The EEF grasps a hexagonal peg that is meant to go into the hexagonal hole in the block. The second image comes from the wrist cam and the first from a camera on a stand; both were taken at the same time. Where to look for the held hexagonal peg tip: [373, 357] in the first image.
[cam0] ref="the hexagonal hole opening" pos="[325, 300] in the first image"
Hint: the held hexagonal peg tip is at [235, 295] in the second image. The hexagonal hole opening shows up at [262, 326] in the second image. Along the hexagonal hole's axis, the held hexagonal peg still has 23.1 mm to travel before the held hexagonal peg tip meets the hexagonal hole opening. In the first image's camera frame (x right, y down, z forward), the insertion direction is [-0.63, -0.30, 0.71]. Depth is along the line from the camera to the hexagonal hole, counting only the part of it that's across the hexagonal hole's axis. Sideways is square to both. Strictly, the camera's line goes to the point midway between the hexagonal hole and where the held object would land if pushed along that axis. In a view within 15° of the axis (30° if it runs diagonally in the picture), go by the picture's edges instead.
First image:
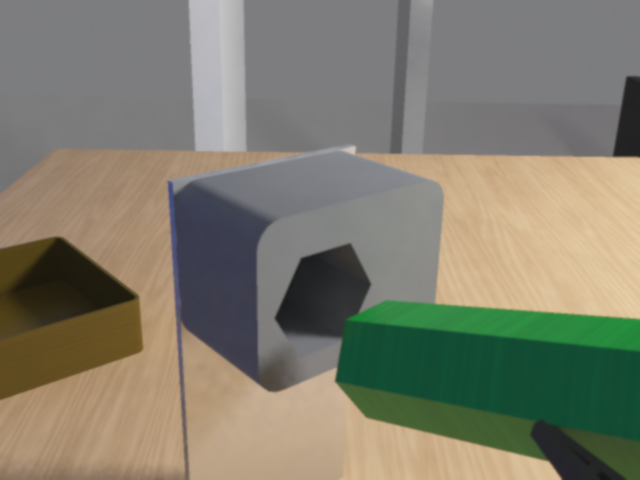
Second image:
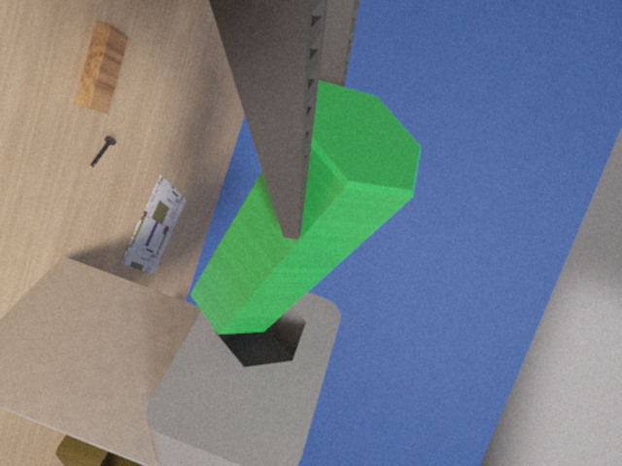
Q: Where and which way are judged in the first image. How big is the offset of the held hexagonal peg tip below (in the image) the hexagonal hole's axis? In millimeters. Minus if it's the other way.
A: 9

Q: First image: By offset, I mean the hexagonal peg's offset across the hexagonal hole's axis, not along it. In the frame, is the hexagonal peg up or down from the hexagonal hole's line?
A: It's down from the line in the frame.

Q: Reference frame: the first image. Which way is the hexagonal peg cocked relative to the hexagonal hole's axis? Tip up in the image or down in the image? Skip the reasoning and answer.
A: down

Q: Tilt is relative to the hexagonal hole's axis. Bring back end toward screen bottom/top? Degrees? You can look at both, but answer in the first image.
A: Toward screen bottom, 16°

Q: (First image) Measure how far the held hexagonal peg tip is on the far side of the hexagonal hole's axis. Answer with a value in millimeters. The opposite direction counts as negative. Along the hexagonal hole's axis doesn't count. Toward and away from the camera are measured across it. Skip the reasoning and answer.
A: 12
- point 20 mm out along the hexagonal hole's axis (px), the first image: [362, 321]
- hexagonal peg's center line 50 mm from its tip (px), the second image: [278, 242]
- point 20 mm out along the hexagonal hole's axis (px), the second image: [266, 304]
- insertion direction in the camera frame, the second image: [-0.19, 0.68, 0.71]
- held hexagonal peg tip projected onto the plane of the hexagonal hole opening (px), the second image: [232, 322]
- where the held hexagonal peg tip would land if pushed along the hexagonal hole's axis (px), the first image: [331, 332]

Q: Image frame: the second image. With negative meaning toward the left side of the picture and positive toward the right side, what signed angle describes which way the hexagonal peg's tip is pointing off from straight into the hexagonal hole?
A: -16°

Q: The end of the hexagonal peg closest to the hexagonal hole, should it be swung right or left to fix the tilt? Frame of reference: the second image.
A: It should be swung right.
